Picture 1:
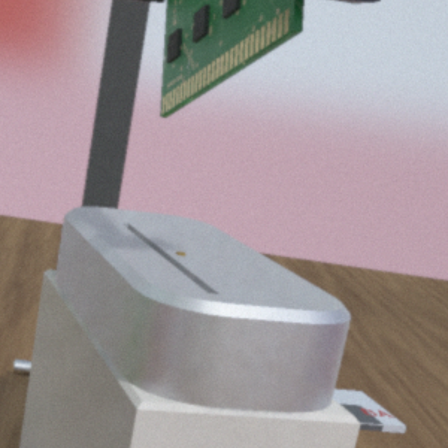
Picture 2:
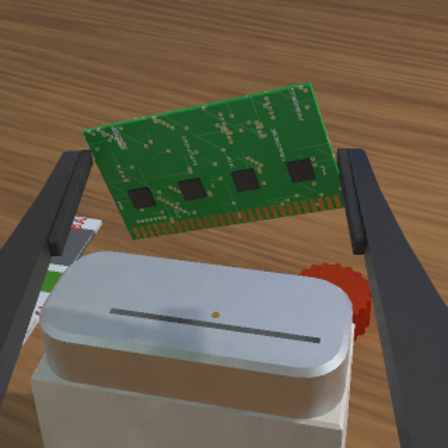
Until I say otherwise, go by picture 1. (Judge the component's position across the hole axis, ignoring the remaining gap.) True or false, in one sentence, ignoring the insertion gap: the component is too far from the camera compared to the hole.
False, it is not too far from the camera.
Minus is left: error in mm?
5 mm
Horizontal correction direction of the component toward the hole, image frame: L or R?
L
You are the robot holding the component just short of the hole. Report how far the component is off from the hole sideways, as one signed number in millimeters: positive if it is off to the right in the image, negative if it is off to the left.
+5 mm
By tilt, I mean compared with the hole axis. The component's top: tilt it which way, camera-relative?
Toward the camera.
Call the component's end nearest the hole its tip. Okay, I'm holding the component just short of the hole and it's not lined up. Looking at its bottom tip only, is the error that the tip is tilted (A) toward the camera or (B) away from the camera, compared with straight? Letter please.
A
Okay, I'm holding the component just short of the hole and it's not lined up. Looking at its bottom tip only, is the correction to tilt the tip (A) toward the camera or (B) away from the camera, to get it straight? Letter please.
B
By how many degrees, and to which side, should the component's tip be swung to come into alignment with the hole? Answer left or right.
7 degrees, left
